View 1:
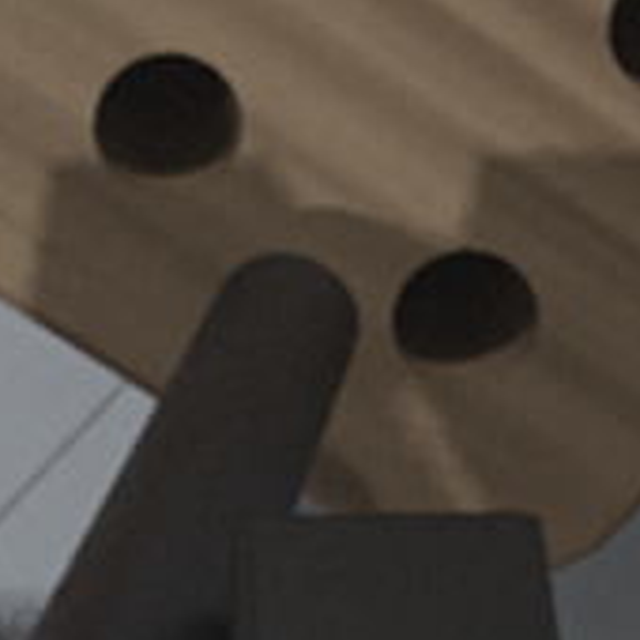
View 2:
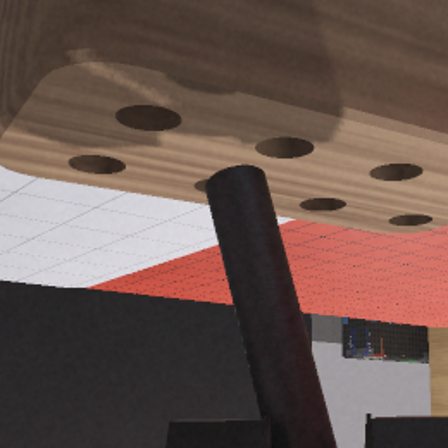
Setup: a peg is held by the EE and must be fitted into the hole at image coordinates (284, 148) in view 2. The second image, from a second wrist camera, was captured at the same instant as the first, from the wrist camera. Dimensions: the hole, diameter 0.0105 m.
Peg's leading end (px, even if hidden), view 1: (287, 319)
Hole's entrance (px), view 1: (168, 125)
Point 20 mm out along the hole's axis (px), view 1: (176, 195)
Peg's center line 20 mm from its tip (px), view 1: (230, 442)
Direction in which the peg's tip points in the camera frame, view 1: [0.25, -0.34, 0.91]
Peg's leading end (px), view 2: (234, 178)
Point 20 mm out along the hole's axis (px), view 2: (285, 258)
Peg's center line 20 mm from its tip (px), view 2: (263, 293)
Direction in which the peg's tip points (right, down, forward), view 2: [-0.25, -0.94, 0.21]
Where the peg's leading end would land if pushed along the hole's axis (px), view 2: (234, 124)
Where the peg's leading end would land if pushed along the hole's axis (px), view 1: (277, 281)

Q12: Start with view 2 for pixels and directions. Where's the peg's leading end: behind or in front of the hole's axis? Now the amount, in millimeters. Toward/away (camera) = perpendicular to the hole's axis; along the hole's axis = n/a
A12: 10.7 mm in front

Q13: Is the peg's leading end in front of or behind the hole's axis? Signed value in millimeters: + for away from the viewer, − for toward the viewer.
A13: -10.7

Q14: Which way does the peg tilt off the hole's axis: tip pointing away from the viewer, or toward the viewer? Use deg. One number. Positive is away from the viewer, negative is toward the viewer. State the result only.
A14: +6

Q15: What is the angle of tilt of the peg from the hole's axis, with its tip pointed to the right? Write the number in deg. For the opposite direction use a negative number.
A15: -13

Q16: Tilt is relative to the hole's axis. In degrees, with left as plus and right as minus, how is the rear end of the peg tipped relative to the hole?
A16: -13°

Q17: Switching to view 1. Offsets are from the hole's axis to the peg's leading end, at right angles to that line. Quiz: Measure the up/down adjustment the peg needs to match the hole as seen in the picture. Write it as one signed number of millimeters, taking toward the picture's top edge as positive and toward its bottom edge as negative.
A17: +11.3 mm
